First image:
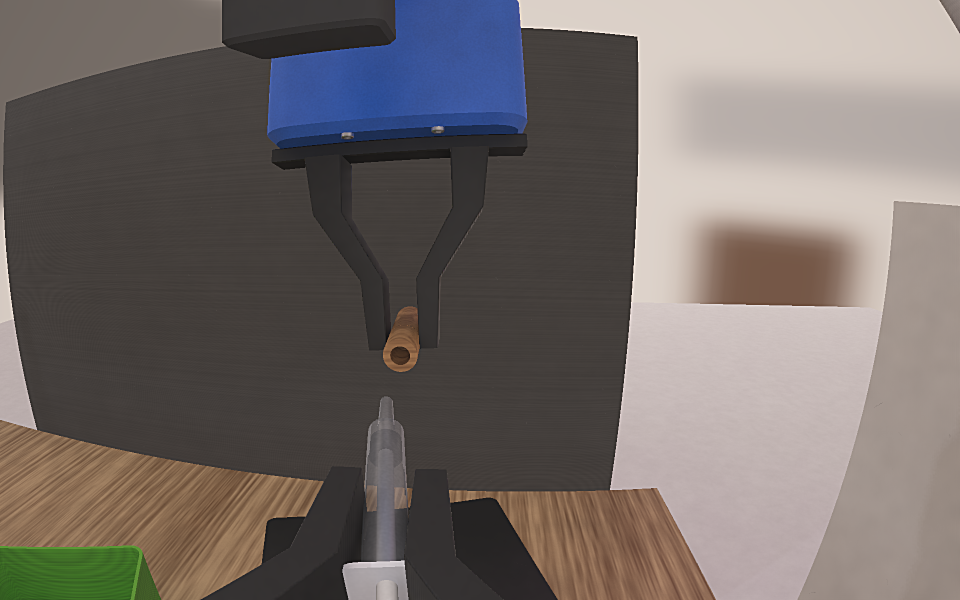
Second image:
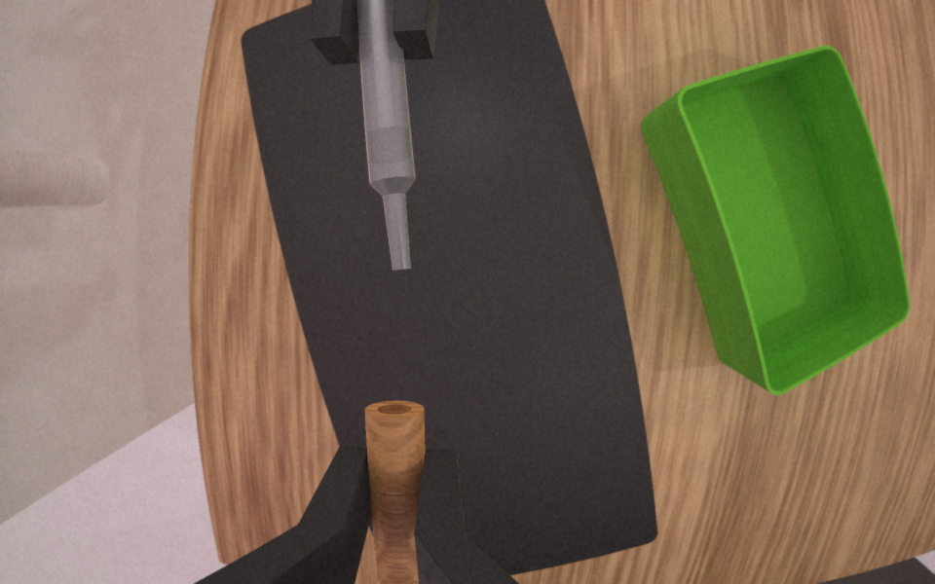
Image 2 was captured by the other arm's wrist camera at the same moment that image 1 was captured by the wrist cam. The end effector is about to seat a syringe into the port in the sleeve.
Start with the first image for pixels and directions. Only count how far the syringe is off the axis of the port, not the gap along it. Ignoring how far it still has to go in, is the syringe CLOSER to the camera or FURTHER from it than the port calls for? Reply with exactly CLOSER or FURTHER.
FURTHER
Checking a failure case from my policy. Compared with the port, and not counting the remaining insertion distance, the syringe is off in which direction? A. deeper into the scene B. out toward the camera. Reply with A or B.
A
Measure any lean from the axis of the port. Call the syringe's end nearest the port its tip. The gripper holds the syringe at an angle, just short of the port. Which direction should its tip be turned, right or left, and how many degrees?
Right, 7 degrees
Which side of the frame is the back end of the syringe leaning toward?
Right
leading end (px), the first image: (386,402)
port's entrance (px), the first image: (400,355)
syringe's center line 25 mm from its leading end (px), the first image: (385,444)
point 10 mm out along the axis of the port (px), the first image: (397,366)
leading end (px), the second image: (401,269)
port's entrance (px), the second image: (394,409)
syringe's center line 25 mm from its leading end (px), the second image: (390,156)
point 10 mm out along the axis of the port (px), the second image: (393,363)
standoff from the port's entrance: 30 mm
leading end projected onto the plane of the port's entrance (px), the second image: (404,403)
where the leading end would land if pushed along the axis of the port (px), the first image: (396,366)
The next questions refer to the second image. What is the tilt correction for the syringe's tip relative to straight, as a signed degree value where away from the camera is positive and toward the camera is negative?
+2°
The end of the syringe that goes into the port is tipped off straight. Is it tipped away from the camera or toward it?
toward
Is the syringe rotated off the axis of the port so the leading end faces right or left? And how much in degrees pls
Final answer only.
6° right
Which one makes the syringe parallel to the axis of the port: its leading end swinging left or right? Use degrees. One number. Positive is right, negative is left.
-6
